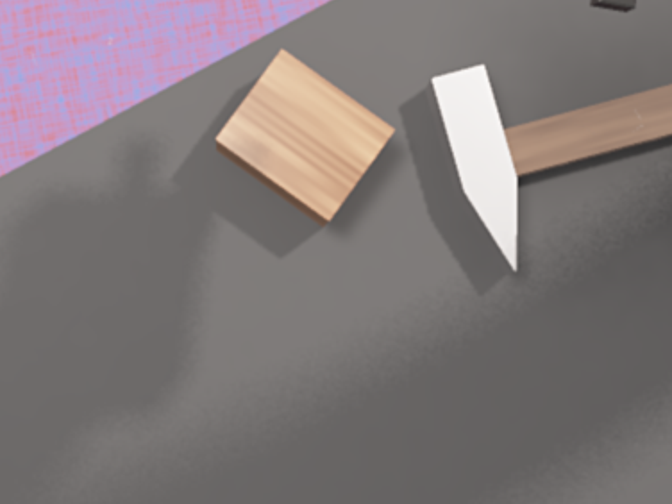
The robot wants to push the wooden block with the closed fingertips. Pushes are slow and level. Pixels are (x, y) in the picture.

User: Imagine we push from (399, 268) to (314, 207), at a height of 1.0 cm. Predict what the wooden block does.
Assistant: It slides, and turns clockwise by about 15° (seen from above).
